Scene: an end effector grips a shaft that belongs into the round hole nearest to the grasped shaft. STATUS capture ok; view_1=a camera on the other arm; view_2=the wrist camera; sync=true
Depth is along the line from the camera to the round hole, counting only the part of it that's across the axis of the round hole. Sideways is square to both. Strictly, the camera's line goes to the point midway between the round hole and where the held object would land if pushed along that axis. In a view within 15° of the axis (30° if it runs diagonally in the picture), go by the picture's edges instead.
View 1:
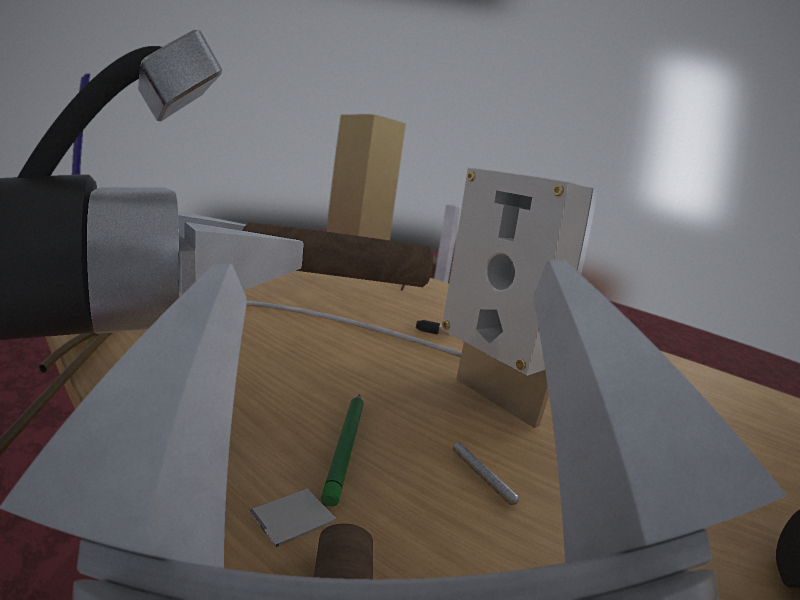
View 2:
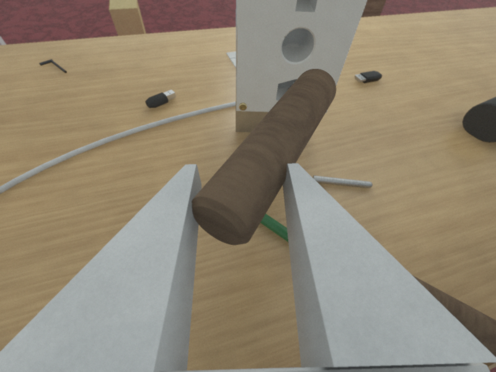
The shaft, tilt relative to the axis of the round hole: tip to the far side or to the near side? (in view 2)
Far side
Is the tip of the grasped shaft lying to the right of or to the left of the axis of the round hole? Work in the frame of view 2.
Right
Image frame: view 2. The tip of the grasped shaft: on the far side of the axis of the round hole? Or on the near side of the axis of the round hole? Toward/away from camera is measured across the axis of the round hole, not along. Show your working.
View 2: tip at (316, 88), round hole at (298, 46)
View 1: tip at (428, 267), round hole at (499, 272)
Let g be the gap along the axis, d the offset away from view 2's camera, and s the offset to the right in view 2
s ≈ 2.1 mm
In view 2 it looks 22.5 mm out along the axis: 0.43 g + 0.9 d - 0.01 s = 22.5
In view 1 it looks 36.8 mm out along the axis: 0.64 g - 0.19 d - 0.74 s = 36.8
Solving: g = 59.0 mm, d = -3.2 mm
Answer: Near side
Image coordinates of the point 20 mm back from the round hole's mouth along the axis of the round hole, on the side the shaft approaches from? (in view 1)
(477, 272)
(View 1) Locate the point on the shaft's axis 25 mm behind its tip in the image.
(381, 260)
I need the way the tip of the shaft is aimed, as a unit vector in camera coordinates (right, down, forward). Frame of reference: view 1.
[0.98, 0.13, 0.15]
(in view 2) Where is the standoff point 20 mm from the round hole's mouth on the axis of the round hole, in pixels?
(302, 60)
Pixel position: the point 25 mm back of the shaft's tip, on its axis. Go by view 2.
(299, 111)
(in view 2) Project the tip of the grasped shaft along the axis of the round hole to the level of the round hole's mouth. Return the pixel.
(299, 40)
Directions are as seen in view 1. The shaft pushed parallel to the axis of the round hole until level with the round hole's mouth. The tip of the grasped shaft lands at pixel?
(501, 266)
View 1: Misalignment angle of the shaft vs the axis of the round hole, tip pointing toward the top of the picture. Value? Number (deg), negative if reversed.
-9
